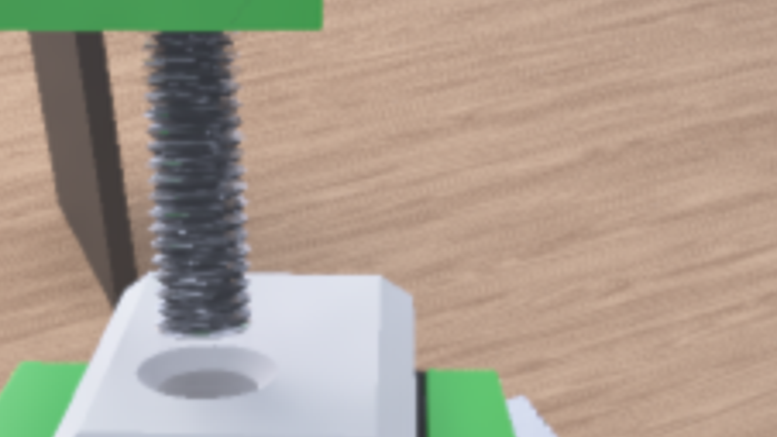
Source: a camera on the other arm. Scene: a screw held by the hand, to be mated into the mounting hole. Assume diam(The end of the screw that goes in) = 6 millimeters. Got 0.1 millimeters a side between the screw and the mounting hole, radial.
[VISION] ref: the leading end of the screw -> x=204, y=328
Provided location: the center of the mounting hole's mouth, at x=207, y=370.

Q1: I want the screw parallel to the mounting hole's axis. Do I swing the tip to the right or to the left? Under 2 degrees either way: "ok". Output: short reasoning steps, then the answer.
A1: Tip at x=204, y=328
10 mm back along its center line: x=196, y=164
If it were straight, that would be at x=199, y=168
The difference has a component of 2.6 px to the left
At about 17.14 px/mm, that's 2.6 / 17.14 = 0.2 mm
Its back end leans asin(0.2 / 10) = 1° that way, so its tip points to the right
Answer: ok
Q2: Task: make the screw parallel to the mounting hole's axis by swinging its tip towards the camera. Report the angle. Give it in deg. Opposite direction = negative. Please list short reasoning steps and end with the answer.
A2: If it were straight, the screw would be seen about 69° from end-on
It's seen about 76° from end-on
Its back end leans 76 - 69 = 7° further from the camera, so its tip points nearer to the camera
Answer: -7
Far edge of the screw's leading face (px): x=204, y=318
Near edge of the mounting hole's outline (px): x=208, y=390
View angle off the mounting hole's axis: 68 degrees
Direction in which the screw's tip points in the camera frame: [0.01, 0.96, 0.29]
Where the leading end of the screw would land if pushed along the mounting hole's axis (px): x=206, y=370
